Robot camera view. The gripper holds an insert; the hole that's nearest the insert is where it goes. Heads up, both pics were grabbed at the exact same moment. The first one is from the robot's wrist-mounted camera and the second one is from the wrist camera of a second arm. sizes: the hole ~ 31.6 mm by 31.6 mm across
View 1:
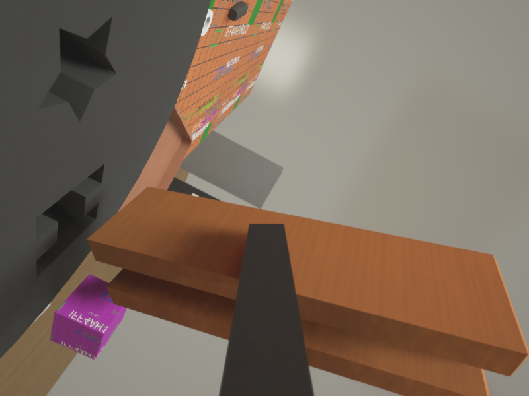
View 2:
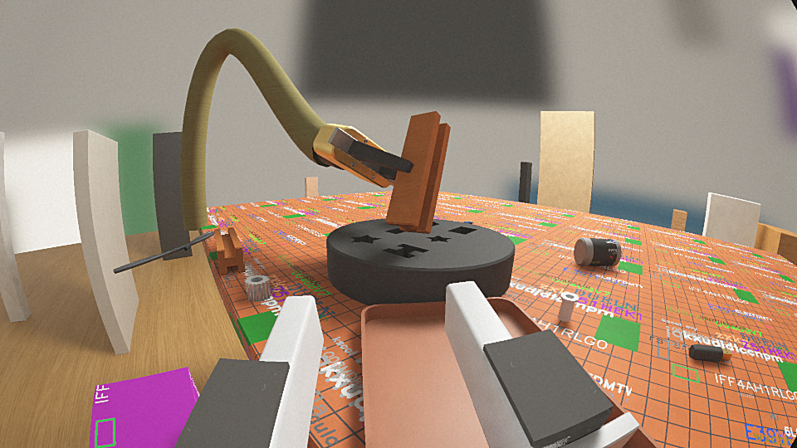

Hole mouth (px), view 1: (71, 218)
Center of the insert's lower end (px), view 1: (128, 242)
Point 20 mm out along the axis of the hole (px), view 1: (124, 244)
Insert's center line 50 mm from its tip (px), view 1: (260, 276)
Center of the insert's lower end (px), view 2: (407, 228)
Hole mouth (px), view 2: (405, 250)
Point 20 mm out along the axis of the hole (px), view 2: (406, 229)
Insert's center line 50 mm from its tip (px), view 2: (419, 177)
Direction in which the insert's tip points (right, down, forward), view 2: [-0.23, 0.95, -0.19]
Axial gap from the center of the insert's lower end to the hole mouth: 20.7 mm
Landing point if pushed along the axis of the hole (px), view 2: (406, 250)
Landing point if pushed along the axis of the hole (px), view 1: (74, 216)

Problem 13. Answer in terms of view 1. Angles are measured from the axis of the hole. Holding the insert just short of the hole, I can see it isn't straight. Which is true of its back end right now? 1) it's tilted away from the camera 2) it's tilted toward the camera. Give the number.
2

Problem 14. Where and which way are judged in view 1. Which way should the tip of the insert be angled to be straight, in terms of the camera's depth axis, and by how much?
Toward the camera, 24°

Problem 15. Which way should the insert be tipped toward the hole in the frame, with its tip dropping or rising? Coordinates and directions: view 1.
rising

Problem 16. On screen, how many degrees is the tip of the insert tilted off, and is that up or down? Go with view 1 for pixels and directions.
9°, down
